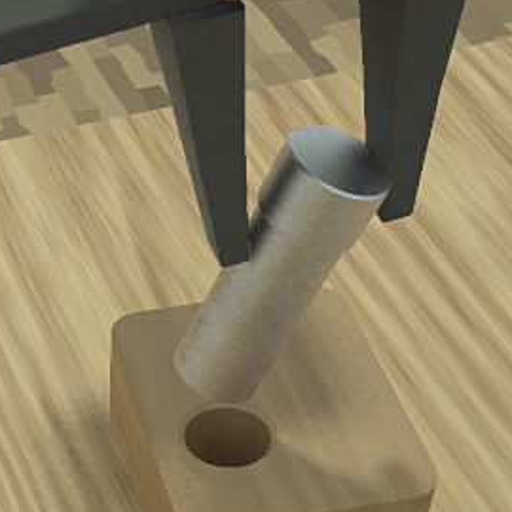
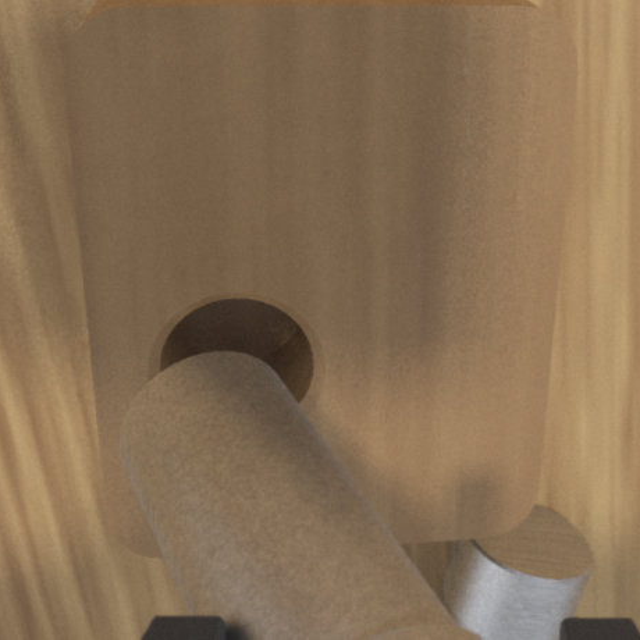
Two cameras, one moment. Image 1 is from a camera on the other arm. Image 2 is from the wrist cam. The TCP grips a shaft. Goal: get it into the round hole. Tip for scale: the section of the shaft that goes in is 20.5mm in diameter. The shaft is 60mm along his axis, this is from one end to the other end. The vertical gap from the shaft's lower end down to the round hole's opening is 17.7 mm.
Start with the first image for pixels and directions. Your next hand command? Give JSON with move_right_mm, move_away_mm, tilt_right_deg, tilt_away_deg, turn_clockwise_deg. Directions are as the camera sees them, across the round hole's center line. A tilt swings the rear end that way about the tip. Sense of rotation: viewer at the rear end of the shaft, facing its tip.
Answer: {"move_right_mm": 4.3, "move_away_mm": -1.3, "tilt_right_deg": -20, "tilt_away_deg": -2, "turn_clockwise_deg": 0}
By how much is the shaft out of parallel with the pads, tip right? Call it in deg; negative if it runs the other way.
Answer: -27.2
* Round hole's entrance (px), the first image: (228, 432)
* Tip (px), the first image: (215, 371)
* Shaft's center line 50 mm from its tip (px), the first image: (318, 197)
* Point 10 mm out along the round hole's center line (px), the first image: (231, 401)
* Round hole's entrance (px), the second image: (237, 372)
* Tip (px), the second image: (206, 426)
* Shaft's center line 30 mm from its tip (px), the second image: (307, 603)
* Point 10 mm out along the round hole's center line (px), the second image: (237, 411)
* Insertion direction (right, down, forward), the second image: [-0.12, -0.39, 0.91]
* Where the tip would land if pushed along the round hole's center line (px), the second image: (209, 356)
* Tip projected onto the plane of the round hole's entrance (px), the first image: (210, 427)
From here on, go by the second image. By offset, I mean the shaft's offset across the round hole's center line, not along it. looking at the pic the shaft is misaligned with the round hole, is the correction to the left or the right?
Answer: to the right
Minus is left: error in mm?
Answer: -3.7 mm
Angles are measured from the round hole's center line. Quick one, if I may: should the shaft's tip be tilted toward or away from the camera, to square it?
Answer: Away
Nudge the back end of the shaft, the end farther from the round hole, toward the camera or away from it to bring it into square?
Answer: Toward the camera
